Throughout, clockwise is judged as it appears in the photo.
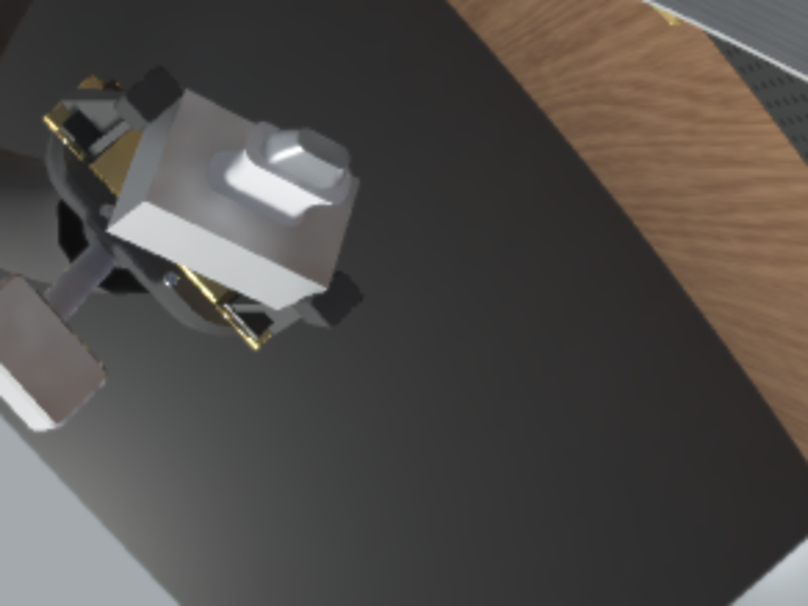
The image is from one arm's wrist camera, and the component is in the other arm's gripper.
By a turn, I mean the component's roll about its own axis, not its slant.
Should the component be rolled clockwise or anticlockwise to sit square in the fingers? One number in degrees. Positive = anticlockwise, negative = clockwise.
-24
